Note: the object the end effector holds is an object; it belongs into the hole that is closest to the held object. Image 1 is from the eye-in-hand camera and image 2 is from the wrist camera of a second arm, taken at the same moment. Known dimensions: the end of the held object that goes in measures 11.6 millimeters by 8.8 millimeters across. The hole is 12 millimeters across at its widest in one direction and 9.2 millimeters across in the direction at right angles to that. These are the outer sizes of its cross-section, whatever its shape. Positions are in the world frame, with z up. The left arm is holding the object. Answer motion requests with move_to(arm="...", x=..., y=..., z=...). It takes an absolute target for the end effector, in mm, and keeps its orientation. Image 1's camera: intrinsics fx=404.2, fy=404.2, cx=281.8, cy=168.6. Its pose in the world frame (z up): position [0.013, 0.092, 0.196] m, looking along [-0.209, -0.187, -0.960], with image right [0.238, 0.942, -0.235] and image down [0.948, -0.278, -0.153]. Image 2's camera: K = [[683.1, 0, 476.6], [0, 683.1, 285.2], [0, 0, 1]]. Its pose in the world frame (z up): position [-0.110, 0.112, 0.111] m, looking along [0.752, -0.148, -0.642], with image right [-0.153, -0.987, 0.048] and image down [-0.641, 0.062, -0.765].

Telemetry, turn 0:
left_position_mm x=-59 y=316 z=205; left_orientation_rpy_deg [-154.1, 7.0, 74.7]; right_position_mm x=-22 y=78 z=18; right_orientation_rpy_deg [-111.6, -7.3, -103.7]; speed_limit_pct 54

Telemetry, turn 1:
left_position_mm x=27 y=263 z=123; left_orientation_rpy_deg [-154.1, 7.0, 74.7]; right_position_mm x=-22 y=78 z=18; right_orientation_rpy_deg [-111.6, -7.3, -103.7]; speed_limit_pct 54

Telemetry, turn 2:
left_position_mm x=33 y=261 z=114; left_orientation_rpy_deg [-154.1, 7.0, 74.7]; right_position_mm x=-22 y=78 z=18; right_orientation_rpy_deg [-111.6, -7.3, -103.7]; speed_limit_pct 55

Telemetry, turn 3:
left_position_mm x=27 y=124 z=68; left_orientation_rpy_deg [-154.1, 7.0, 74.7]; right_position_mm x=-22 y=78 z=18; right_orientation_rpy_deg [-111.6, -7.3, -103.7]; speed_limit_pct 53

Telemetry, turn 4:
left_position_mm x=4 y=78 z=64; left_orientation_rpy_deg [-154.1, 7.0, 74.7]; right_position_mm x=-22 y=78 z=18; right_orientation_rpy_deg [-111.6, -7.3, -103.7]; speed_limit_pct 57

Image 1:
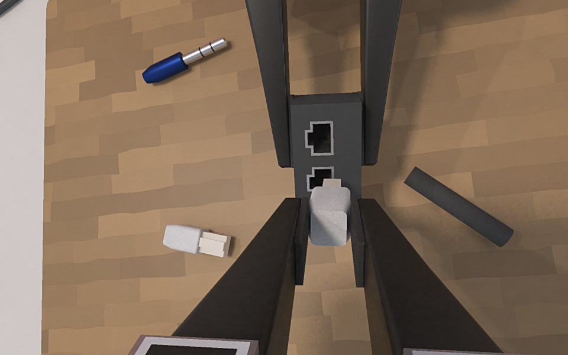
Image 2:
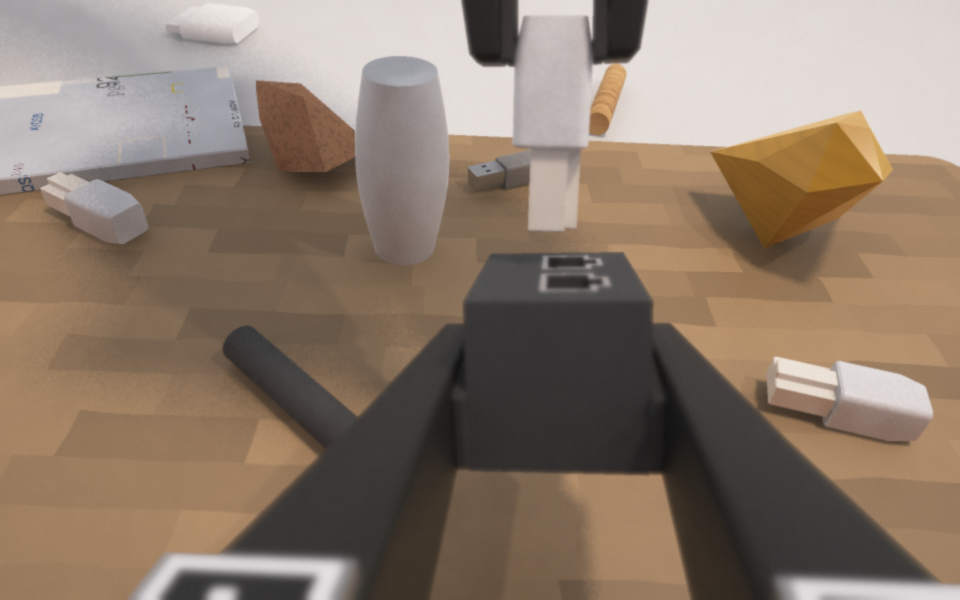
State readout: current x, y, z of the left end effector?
x=4 y=78 z=64

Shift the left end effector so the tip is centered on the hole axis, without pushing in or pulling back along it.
move_to(arm="left", x=2, y=75, z=65)
